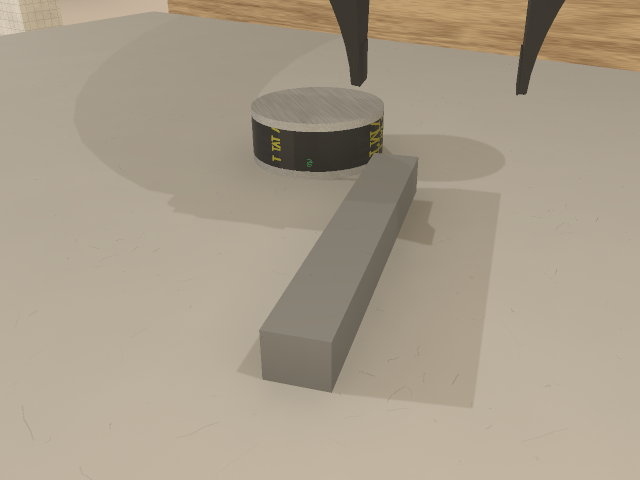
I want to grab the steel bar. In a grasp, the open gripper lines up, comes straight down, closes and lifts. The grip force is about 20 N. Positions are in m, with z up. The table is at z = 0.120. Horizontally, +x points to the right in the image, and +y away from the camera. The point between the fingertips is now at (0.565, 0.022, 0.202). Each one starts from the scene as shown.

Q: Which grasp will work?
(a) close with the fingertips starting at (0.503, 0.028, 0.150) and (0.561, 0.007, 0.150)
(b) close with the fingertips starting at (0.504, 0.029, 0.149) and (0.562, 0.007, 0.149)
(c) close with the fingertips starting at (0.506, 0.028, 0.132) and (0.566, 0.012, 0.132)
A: (c)
